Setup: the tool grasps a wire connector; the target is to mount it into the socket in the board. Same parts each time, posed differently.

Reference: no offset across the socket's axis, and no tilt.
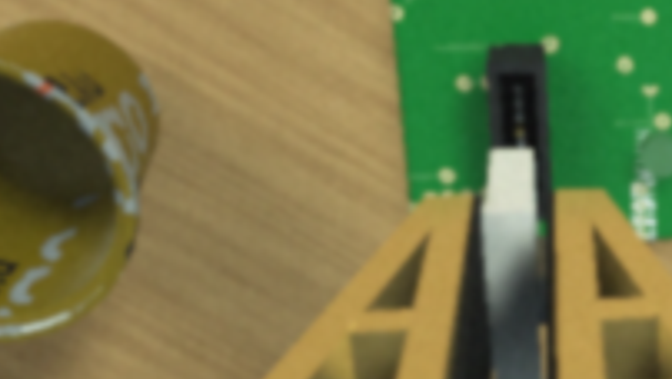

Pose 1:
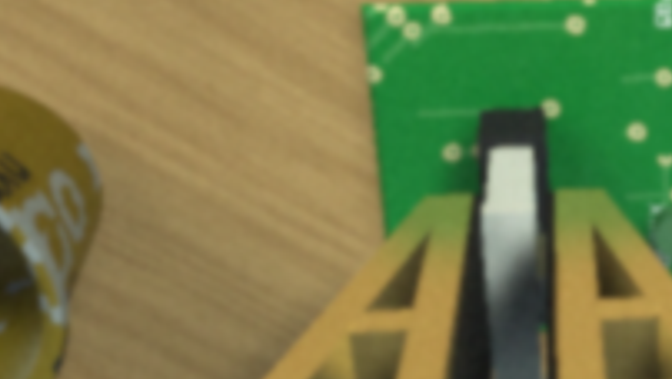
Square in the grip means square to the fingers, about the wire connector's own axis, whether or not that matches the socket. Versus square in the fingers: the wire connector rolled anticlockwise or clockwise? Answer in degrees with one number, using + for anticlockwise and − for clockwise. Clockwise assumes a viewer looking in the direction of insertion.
0
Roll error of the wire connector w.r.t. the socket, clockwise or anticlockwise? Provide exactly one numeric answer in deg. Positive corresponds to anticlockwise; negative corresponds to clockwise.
0
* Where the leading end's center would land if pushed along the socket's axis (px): [516, 224]
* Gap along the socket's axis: 0.2 mm

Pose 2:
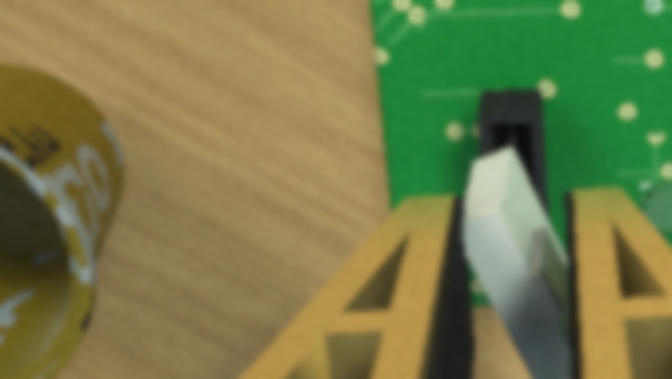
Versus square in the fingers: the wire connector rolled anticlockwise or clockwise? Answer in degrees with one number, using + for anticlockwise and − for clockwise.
21
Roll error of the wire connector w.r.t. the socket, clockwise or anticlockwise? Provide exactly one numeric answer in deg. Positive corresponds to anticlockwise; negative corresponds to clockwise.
21
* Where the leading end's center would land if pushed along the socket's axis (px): [529, 189]
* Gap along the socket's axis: 10.4 mm

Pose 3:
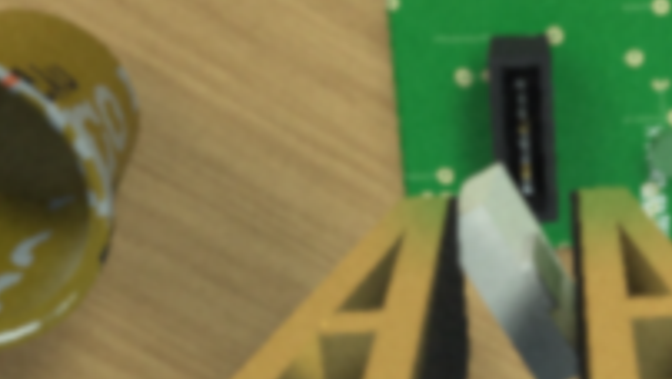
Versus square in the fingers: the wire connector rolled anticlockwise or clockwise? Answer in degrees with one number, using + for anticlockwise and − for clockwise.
28
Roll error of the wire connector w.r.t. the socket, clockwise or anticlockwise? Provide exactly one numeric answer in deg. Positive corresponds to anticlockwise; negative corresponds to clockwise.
28
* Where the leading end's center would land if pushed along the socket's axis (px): [527, 187]
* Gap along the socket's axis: 15.9 mm

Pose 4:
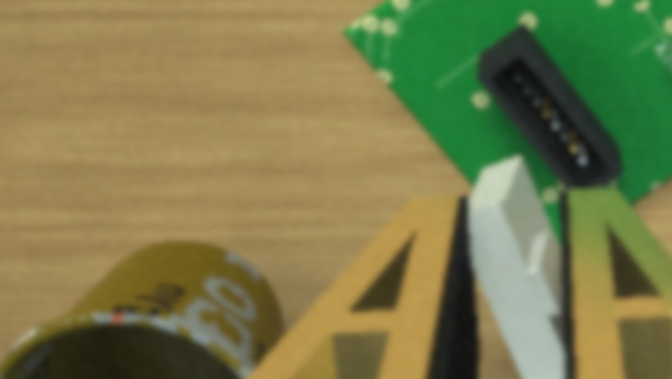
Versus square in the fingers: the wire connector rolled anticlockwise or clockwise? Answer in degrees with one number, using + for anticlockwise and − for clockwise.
19
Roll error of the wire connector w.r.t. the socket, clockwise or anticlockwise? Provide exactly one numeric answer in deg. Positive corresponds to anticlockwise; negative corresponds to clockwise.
-15
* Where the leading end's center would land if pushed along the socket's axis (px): [535, 157]
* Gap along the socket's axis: 24.3 mm
